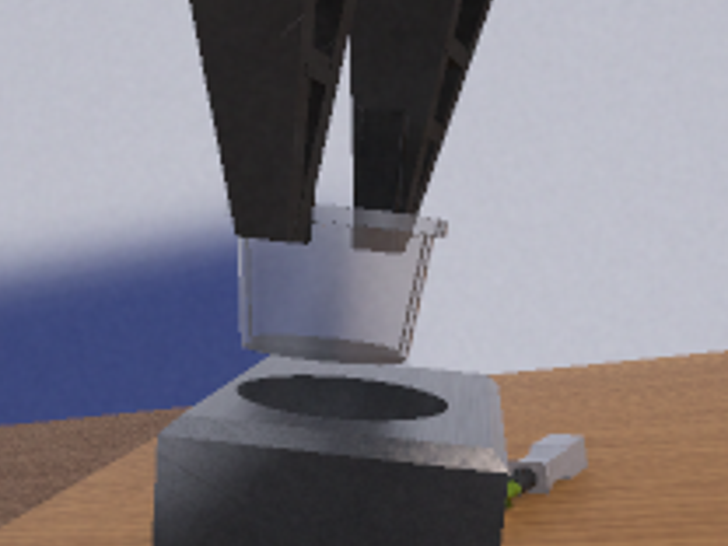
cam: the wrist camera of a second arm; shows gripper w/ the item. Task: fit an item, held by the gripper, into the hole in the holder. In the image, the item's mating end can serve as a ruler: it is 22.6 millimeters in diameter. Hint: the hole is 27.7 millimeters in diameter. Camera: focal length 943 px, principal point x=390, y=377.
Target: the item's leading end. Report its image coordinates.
x=324, y=351
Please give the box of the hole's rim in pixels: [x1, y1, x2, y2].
[236, 375, 447, 420]
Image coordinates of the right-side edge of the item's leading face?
x=407, y=359
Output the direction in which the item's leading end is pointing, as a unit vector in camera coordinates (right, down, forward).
[-0.10, 0.99, 0.13]
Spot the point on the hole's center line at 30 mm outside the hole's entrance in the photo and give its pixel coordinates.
x=362, y=161
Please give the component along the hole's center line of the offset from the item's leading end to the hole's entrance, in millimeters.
4.7 mm
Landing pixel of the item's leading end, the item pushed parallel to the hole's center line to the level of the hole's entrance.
x=322, y=385
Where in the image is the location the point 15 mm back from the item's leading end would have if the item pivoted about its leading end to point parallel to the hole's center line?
x=333, y=240
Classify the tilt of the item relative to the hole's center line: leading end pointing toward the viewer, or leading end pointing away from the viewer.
Toward
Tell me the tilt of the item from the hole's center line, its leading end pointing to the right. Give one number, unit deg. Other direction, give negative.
-1
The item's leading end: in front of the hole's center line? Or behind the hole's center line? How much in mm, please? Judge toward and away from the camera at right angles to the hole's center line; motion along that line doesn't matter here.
Hard to tell from this view: somewhere between 1.0 mm in front and 10.0 mm behind. A closer look or another angle would help.
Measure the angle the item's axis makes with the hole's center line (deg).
3 deg
